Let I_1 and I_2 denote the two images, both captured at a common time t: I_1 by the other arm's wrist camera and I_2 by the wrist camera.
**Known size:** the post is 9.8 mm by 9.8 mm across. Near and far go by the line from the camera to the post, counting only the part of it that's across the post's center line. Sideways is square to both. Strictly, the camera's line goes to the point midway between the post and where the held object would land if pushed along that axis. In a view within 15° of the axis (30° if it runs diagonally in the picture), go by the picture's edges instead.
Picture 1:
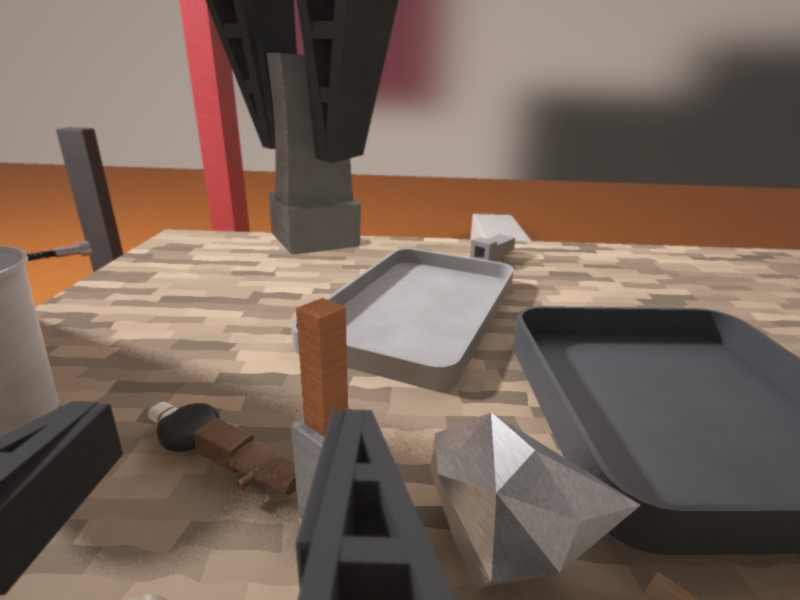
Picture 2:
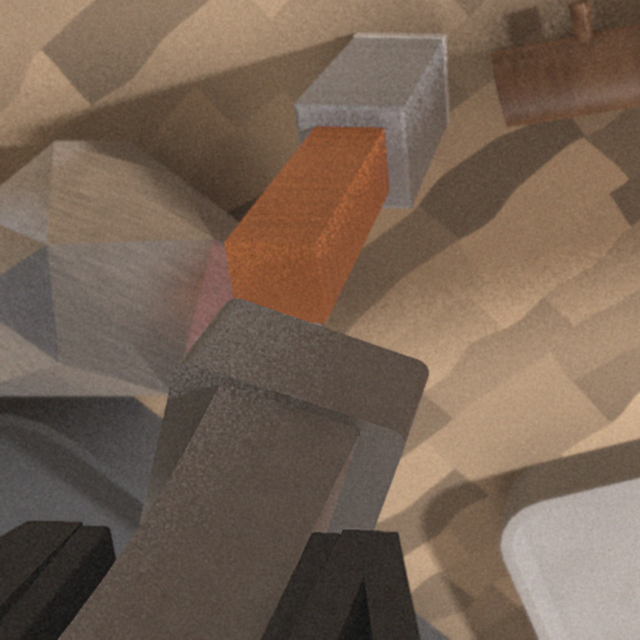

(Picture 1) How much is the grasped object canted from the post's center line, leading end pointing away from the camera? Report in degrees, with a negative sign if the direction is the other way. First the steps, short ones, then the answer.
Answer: Leading end at (315, 239)
20 mm back along its center line: (313, 166)
If it were straight, that would be at (311, 165)
The difference has a component of 0.3 px toward the camera
At about 0.62 px/mm, that's 0.3 / 0.62 = 0.5 mm
Its back end leans asin(0.5 / 20) = 1° that way, so its leading end points away from the camera
So: 1

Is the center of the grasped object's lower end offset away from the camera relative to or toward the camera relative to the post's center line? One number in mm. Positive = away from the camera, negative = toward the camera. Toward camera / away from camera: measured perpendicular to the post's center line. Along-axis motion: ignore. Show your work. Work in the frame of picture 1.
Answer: Picture 1: leading end at (315, 239), post at (320, 307)
Picture 2: leading end at (307, 409), post at (275, 283)
Let g be the gap along the axis, d the offset away from picture 1's camera, and s the offset to the right in picture 1
s ≈ -0.6 mm
In picture 1 it looks 19.1 mm out along the axis: 0.9 g + 0.43 d = 19.1
In picture 2 it looks 8.7 mm across the axis (right is positive): 1.0 d - 0.09 s = 8.7
Solving: g = 17.1 mm, d = 8.6 mm
So: 8.6

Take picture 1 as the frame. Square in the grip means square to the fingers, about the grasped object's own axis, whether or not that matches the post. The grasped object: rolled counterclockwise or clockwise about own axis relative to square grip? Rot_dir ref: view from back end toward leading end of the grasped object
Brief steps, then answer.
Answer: Across its leading end, its midline runs from (280, 243) to (347, 235)
Square in the fingers, that would run from (286, 247) to (341, 232)
So it's rolled about 20° clockwise
So: Clockwise

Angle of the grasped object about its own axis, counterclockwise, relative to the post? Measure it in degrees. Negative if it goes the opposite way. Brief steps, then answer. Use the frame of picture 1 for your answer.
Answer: Across its leading end, its midline runs from (280, 243) to (347, 235)
Matched to the post, that would run from (286, 247) to (341, 232)
So it's rolled about 20° clockwise
So: -20

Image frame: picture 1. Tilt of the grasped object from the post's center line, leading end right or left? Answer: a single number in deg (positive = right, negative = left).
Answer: -1

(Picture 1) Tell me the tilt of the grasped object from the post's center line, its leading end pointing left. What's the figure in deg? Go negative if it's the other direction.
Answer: 1
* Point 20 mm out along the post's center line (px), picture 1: (317, 238)
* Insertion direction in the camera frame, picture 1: [-0.03, 0.91, 0.42]
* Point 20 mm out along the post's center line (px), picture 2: (214, 381)
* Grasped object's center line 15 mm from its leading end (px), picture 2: (256, 510)
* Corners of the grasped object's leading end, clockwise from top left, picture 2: (227, 292), (433, 362), (378, 514), (188, 454)
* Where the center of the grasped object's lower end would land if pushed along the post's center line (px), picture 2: (345, 324)
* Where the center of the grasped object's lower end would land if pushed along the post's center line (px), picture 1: (317, 295)
